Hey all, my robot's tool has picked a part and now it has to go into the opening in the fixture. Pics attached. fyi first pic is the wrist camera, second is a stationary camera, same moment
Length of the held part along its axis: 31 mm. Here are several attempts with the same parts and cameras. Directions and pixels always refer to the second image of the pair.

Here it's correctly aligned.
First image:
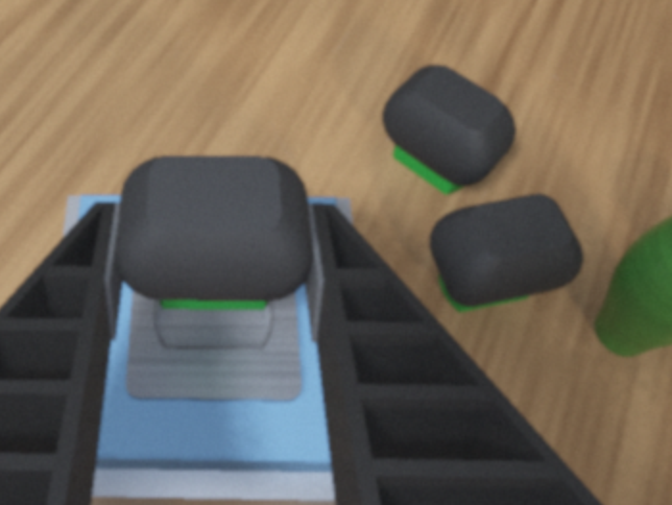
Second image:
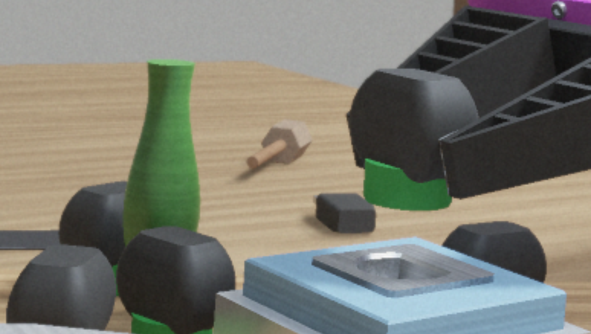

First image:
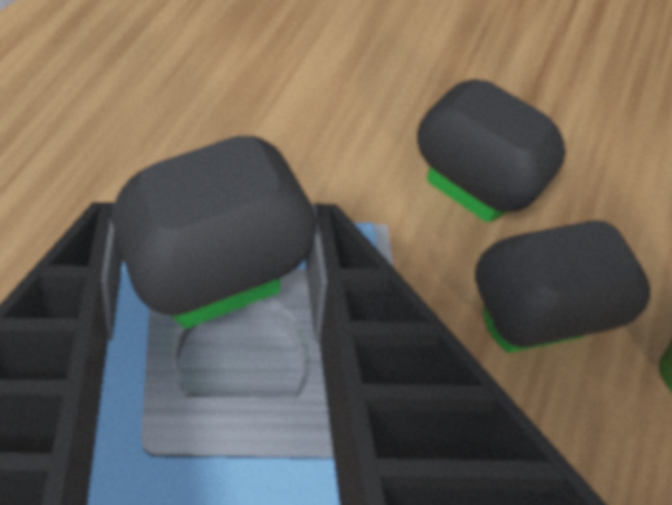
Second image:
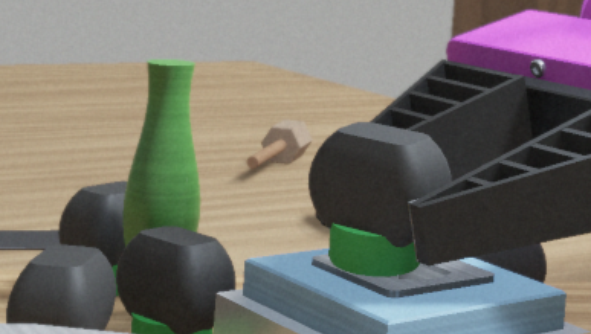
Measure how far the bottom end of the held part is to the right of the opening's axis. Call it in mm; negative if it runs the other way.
-7
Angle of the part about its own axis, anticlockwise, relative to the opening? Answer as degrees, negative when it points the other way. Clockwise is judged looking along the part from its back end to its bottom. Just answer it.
21.3
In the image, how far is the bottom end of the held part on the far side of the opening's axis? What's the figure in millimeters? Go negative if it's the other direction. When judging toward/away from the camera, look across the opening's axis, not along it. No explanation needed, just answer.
-10
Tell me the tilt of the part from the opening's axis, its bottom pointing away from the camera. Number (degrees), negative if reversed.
5.1
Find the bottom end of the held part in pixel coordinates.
(374, 260)
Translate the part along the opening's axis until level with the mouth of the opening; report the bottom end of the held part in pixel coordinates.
(373, 274)
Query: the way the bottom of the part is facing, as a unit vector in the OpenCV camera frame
[-0.07, 0.99, 0.15]

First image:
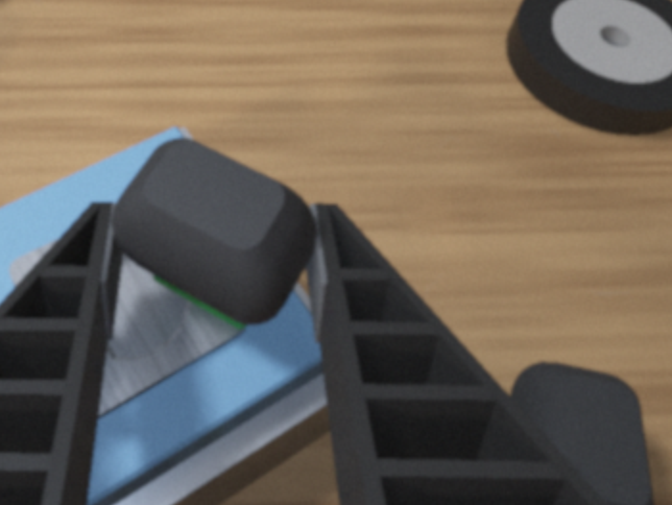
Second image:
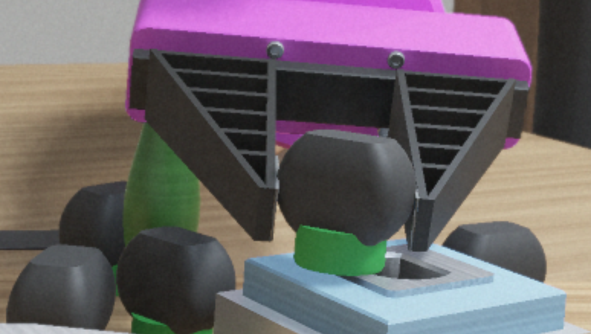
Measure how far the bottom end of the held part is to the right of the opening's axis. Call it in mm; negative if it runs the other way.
-15
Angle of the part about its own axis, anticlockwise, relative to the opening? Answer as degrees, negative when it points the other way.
28.2
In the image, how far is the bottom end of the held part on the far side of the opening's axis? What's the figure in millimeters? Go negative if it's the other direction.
-5
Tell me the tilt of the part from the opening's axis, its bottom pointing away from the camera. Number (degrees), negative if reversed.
-2.2
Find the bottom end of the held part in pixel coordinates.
(338, 265)
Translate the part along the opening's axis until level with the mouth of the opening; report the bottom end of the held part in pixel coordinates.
(338, 267)
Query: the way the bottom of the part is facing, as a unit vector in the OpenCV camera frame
[-0.10, 1.00, 0.02]

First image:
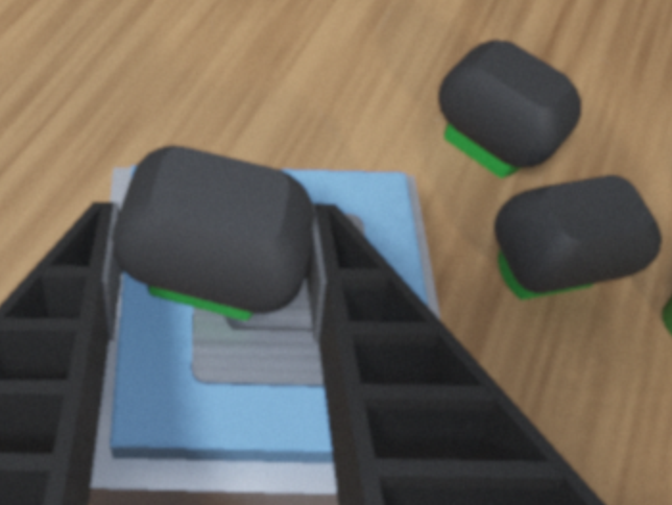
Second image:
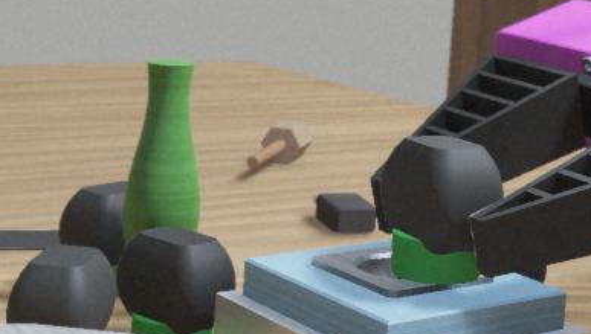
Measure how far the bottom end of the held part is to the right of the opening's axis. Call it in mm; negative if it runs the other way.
8
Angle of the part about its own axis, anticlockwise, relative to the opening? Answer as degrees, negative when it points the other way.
-12.9
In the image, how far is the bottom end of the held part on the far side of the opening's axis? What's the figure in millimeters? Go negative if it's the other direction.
-12
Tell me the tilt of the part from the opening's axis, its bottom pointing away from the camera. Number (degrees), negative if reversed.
-1.7
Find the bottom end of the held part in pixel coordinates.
(437, 273)
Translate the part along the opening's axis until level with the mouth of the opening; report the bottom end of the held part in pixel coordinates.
(436, 281)
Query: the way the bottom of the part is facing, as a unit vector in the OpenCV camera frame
[-0.05, 1.00, 0.03]
